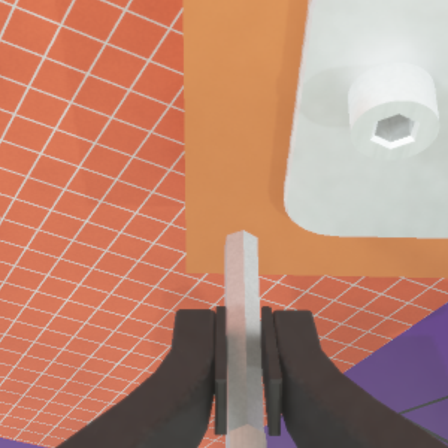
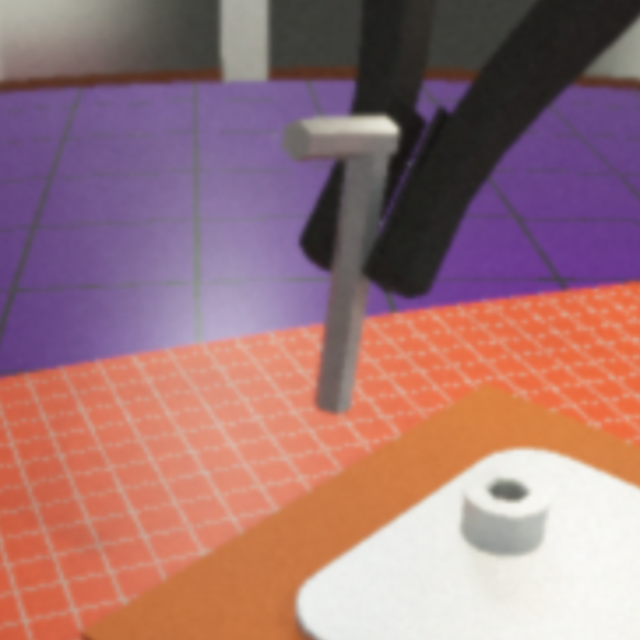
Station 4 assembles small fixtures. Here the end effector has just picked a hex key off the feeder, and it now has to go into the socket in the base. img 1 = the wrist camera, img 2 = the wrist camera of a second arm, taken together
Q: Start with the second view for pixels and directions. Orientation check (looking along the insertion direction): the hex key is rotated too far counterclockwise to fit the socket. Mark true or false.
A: False
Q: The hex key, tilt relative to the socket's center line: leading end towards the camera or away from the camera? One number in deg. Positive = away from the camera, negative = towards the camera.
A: -7.8
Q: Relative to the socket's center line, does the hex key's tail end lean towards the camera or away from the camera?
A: away
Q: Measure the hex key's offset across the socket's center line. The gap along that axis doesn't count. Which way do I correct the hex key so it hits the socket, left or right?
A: right
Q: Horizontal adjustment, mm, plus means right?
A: 30.3 mm
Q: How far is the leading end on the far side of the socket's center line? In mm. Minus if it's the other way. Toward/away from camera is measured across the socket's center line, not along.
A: +1.0
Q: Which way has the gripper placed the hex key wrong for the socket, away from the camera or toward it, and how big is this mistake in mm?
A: Away from the camera, 1.0 mm.
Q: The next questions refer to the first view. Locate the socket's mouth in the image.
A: (394, 131)
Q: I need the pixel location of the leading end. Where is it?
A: (240, 241)
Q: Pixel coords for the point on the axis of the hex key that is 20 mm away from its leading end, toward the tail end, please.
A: (242, 325)
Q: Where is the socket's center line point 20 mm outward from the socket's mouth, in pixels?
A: (404, 226)
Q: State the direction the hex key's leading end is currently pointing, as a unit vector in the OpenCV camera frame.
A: [0.02, -0.78, 0.62]
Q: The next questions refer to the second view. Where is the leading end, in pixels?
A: (331, 408)
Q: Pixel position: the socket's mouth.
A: (507, 489)
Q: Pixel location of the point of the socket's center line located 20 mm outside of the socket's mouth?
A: (520, 384)
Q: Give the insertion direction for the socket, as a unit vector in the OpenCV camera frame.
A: [0.02, 0.79, 0.61]
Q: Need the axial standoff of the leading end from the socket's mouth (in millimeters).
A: 12.2
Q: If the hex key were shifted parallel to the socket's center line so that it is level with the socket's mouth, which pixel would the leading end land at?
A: (329, 471)
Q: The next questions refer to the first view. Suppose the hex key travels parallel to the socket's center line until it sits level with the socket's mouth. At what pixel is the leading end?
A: (240, 187)
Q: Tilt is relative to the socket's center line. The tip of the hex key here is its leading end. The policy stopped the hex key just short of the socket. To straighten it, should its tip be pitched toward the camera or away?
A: Its tip should be pitched toward the camera.
